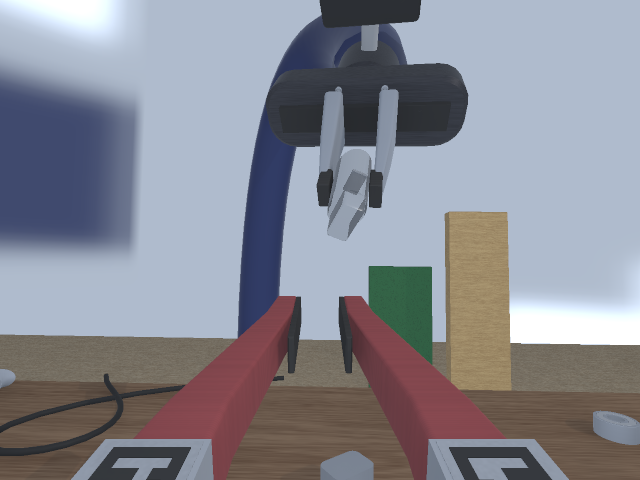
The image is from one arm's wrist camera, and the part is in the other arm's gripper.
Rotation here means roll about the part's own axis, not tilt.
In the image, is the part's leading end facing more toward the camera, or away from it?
toward
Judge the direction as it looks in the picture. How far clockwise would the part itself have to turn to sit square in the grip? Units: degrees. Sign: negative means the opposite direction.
-26
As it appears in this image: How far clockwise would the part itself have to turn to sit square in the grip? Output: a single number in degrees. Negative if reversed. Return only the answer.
-26
